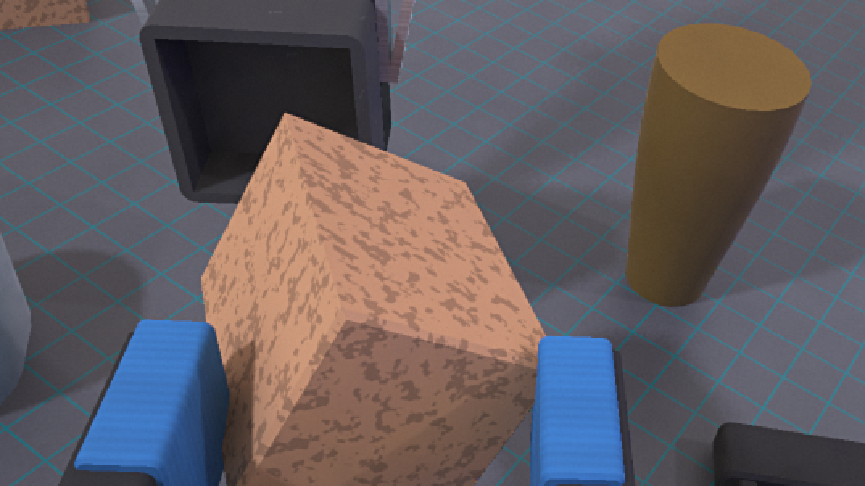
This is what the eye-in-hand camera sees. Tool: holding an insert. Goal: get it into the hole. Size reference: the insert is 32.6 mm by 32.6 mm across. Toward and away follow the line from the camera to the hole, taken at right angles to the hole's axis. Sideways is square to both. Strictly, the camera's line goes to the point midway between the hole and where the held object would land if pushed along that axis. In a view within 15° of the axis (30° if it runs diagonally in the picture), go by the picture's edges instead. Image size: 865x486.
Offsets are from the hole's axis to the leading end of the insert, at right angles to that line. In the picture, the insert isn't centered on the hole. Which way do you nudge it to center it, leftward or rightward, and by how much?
Leftward, 16.0 mm
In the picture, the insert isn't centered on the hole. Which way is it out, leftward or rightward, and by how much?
Rightward, 16.0 mm
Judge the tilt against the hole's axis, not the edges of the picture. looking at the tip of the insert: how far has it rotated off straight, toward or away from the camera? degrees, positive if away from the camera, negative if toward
+11°
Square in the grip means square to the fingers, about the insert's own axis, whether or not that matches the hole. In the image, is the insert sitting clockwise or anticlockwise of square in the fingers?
clockwise
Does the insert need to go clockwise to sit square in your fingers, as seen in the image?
No
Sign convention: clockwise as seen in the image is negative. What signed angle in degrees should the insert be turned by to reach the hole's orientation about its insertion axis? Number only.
31
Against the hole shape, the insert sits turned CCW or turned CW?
CW
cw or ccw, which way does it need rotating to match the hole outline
ccw
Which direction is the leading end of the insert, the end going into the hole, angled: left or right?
left
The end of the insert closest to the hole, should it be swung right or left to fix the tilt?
It should be swung right.
